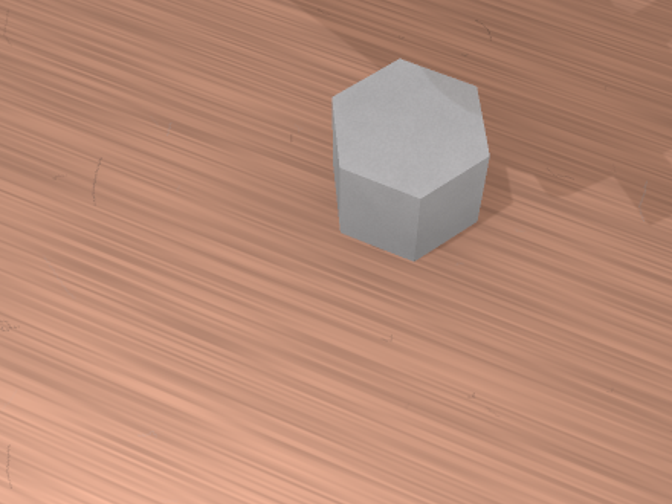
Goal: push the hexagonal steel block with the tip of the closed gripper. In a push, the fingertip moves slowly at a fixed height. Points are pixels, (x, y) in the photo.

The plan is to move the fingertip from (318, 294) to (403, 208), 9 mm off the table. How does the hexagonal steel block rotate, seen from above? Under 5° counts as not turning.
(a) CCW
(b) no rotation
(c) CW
a
